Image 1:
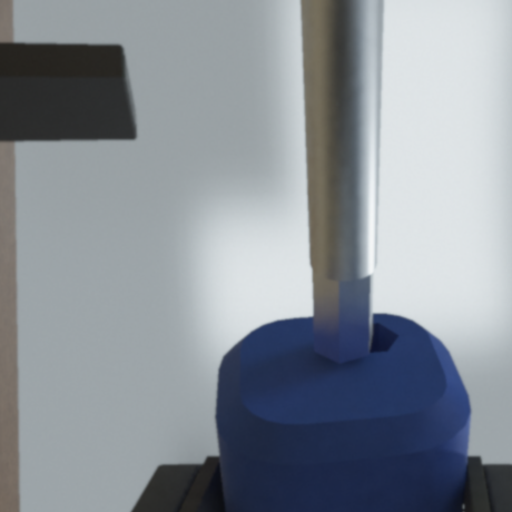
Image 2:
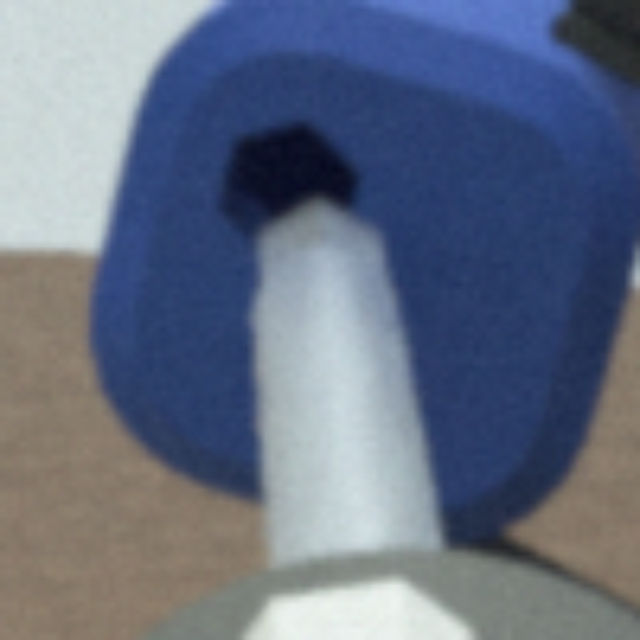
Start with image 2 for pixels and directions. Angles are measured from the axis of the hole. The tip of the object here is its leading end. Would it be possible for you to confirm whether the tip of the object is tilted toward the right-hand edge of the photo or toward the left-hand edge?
It is tilted toward the left-hand edge.

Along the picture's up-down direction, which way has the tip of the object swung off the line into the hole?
Upward

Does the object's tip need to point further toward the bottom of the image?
Yes

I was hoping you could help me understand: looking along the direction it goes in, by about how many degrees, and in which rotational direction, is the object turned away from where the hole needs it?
16° counterclockwise

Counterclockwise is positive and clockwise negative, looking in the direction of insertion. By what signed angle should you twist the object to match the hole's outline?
-16°

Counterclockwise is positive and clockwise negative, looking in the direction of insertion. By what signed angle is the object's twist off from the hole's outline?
+16°

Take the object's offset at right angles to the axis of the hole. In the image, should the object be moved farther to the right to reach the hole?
No

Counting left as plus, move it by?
1.3 mm

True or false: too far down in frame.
True

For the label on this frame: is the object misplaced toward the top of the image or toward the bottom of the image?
Bottom

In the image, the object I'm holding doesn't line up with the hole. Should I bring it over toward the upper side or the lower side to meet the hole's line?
upper
